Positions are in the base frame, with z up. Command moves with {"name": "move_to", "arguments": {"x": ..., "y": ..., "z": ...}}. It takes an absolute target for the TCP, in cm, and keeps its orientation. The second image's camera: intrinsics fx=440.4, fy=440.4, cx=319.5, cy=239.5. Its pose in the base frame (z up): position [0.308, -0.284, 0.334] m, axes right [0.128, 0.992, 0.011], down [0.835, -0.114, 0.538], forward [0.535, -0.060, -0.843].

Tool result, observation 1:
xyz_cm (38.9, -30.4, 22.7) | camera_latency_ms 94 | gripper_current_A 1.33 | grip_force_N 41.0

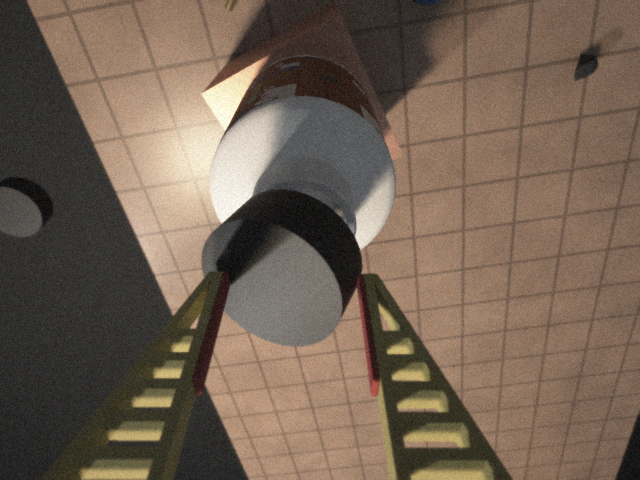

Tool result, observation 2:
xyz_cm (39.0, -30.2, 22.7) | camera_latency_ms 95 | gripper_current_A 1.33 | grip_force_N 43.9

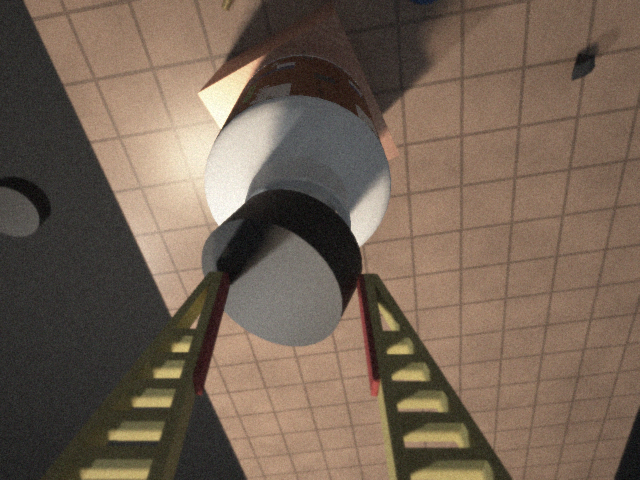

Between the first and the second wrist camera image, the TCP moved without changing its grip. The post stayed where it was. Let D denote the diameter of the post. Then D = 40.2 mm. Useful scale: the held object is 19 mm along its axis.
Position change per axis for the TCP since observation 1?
(0.1, 0.2, 0.0)
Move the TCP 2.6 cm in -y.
{"name": "move_to", "arguments": {"x": 39.0, "y": -32.8, "z": 22.7}}
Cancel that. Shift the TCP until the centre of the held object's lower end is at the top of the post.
{"name": "move_to", "arguments": {"x": 39.0, "y": -30.3, "z": 21.1}}
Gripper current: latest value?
1.33 A
